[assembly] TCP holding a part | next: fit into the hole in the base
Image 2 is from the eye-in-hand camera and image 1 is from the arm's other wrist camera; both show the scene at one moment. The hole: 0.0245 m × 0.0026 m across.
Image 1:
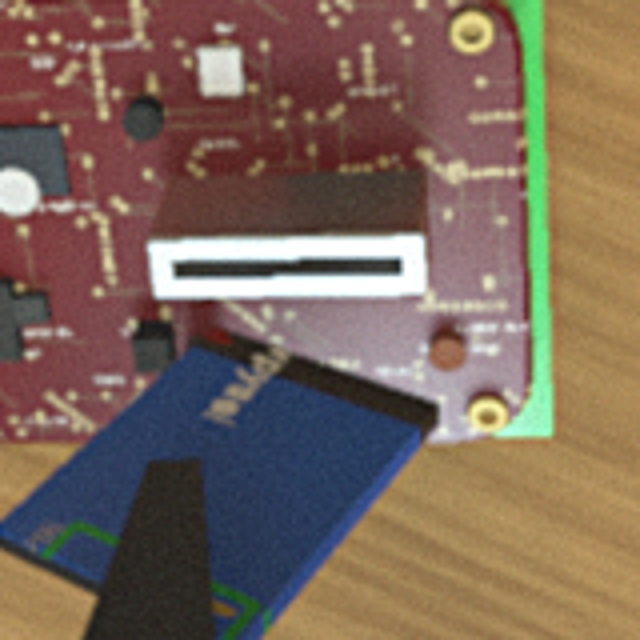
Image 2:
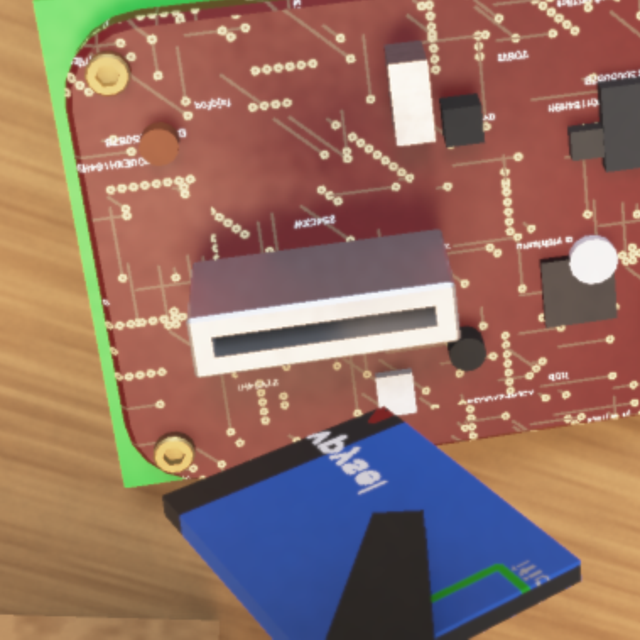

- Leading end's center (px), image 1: (325, 370)
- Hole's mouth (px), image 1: (286, 268)
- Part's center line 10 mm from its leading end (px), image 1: (265, 432)
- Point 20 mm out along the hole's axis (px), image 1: (267, 384)
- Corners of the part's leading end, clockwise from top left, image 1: (217, 323), (441, 401), (441, 421), (218, 342)
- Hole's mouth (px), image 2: (325, 331)
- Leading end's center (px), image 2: (277, 457)
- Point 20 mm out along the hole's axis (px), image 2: (332, 434)
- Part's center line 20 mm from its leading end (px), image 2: (386, 558)
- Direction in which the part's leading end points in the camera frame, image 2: [-0.57, -0.22, 0.79]
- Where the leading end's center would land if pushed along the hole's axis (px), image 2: (276, 351)
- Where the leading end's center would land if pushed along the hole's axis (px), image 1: (338, 254)

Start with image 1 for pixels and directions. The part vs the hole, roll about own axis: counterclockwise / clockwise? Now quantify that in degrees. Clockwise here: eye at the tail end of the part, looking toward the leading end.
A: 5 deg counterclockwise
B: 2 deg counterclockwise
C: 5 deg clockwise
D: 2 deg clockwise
D

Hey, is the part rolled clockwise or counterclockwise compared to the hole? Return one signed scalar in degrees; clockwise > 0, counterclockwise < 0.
2

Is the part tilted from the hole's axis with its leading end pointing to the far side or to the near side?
Near side

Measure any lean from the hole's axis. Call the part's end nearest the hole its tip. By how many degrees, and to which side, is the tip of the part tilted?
27° to the right

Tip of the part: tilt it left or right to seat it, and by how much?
Left by 27°

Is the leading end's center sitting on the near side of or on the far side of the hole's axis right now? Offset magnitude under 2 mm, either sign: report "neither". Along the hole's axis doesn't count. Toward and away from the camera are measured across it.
Near side

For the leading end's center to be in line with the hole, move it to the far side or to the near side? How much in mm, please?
Far side, 2.5 mm

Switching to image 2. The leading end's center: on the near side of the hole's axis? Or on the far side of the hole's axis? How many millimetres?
Far side, 2.0 mm

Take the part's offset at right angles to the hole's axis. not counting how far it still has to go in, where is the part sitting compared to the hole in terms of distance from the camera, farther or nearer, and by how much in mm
farther, 2.0 mm
